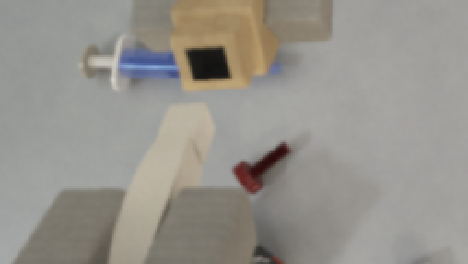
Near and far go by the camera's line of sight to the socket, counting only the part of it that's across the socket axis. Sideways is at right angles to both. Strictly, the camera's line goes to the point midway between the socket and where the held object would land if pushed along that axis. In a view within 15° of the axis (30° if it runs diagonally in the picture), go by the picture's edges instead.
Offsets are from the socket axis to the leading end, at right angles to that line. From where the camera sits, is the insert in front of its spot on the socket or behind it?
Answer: behind
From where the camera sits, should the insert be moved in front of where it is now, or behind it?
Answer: in front
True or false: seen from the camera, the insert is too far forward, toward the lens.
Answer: False
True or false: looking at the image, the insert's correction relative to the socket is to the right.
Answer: False
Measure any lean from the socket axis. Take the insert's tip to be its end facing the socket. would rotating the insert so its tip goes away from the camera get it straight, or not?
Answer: yes
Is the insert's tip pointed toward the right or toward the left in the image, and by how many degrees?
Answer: Toward the left, 6°
